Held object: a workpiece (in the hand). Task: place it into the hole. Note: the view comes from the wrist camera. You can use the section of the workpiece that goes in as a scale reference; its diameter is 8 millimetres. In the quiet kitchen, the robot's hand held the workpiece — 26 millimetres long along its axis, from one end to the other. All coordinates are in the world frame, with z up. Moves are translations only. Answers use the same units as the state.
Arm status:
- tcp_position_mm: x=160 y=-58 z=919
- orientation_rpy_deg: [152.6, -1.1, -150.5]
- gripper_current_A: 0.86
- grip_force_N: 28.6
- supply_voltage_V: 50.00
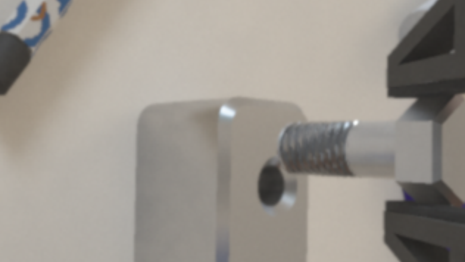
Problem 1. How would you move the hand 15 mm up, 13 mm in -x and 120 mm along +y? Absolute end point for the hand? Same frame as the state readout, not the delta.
x=147 y=62 z=934
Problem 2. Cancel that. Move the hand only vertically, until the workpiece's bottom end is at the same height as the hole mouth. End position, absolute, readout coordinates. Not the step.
x=160 y=-58 z=894
